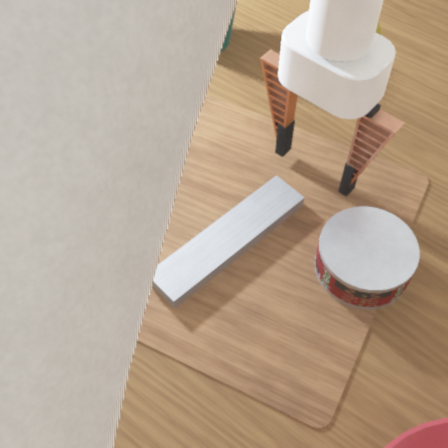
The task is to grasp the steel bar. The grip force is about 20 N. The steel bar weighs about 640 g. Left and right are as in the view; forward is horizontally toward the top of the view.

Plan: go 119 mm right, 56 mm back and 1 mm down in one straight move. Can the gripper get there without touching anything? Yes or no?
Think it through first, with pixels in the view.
Path of the gripper's tip: (314, 169) to (446, 216)
Height above the table: 10 mm to 10 mm
Nothing is in the way.
Answer: Yes
